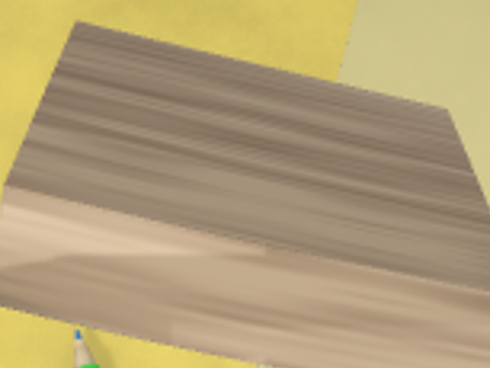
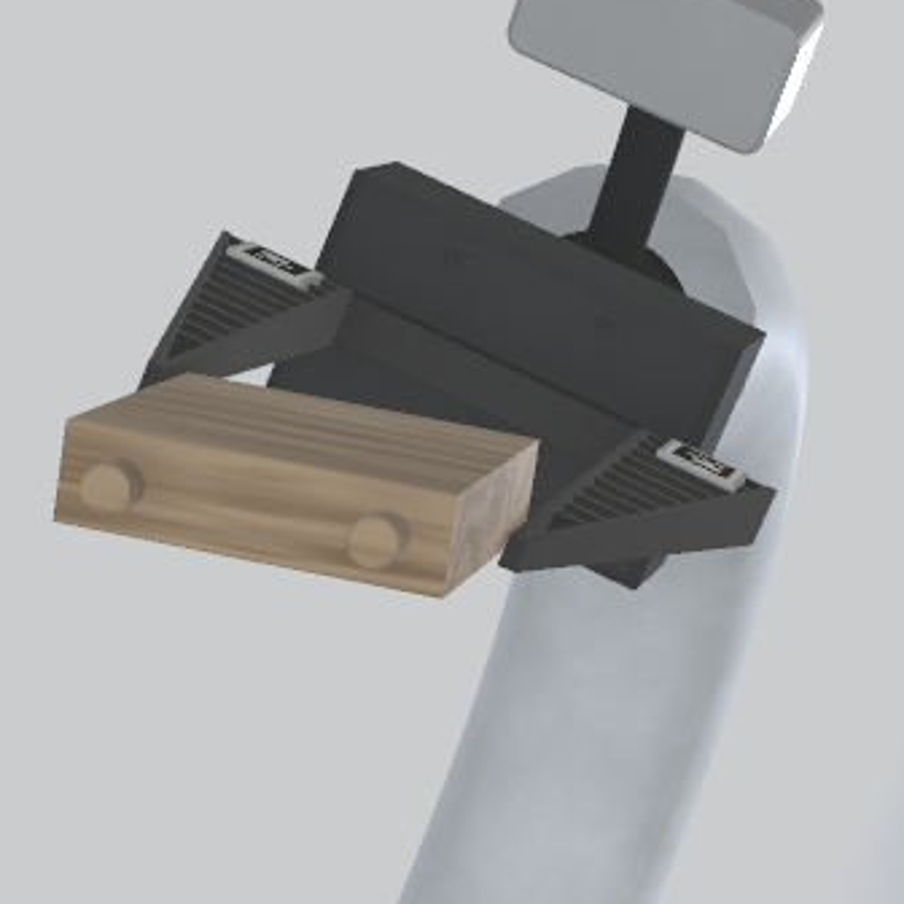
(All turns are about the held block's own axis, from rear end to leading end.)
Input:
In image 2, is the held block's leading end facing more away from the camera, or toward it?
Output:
Toward
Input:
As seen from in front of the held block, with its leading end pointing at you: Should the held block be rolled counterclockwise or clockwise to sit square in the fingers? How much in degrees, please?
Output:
Clockwise, 14.5 degrees
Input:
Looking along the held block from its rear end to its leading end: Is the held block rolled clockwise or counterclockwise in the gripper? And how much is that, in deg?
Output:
Clockwise, 14.5 degrees
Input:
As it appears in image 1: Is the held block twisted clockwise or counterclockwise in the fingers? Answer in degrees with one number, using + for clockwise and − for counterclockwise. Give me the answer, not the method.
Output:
14.5
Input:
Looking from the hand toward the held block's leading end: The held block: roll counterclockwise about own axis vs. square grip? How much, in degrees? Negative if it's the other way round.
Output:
-14.5
